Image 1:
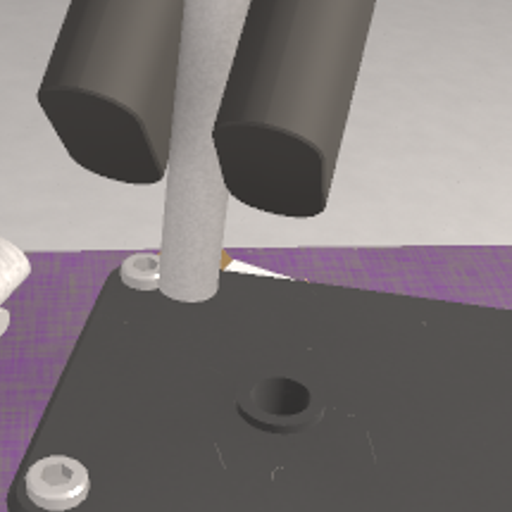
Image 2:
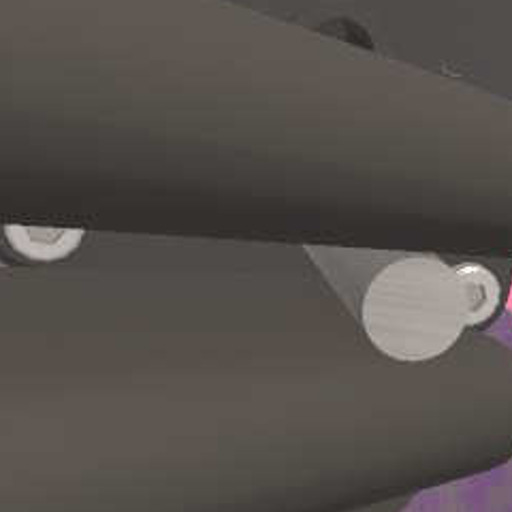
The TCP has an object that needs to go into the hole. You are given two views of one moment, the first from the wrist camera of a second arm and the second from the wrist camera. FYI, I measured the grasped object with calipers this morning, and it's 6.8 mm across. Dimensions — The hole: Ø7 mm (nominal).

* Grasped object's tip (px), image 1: (187, 285)
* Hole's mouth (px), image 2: (338, 54)
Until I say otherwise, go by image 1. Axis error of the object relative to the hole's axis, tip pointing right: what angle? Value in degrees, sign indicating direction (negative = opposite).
-3
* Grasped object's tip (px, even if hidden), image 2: (315, 199)
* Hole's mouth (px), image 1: (280, 396)
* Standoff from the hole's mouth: 12.2 mm
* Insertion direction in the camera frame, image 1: [-0.09, 0.83, 0.56]
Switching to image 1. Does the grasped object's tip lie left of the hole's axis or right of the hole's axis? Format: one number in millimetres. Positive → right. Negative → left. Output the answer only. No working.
-11.6
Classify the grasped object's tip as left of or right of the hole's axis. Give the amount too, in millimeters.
Left, 11.6 mm
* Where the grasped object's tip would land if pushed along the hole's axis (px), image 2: (290, 170)
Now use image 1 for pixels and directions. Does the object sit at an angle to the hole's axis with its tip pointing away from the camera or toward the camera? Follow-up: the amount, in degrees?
Toward, 2°
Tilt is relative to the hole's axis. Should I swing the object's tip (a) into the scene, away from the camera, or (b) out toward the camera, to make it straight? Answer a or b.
a
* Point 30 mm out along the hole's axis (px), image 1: (306, 166)
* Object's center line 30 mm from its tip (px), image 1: (215, 30)
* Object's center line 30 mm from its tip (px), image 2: (390, 281)
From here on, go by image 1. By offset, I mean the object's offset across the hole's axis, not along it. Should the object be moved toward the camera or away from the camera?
toward the camera
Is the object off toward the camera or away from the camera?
away from the camera
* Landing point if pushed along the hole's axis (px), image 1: (184, 370)
